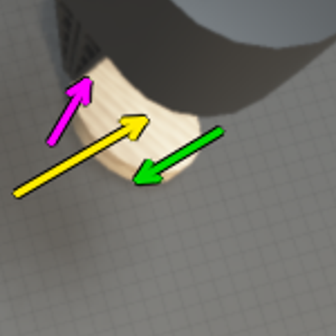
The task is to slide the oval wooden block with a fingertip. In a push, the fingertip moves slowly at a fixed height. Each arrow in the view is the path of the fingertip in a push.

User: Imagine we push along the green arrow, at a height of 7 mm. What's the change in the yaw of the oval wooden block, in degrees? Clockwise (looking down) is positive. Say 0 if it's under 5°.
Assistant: 43
